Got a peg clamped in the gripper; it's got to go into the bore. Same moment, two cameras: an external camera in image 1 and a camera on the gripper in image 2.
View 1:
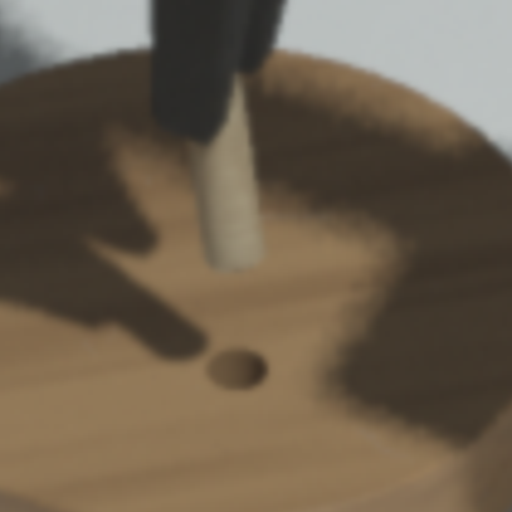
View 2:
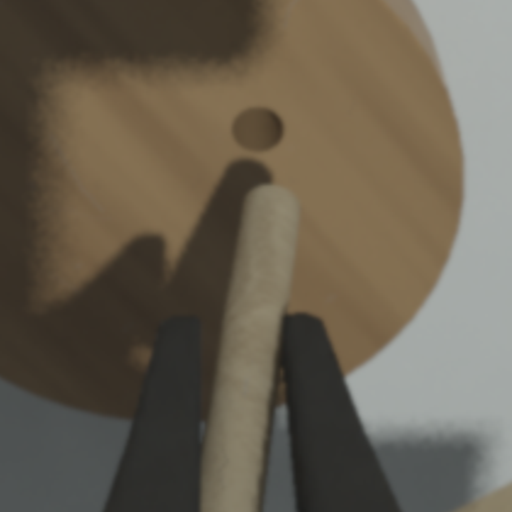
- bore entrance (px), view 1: [237, 369]
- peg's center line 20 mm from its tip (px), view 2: [250, 352]
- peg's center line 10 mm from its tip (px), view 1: [222, 173]
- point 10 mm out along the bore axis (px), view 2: [257, 175]

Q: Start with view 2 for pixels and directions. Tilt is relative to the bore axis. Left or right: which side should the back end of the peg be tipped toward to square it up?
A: Right

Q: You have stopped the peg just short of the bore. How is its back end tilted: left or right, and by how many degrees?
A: Left, 6°
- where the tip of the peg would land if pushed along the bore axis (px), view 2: [272, 125]
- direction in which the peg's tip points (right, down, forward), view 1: [0.16, 0.83, 0.53]
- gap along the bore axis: 16.0 mm
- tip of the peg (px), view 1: [235, 261]

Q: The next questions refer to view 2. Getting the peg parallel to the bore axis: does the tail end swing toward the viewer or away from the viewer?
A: toward
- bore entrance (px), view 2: [257, 129]
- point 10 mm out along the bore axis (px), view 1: [237, 294]
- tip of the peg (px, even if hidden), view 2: [273, 201]
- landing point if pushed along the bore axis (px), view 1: [235, 381]
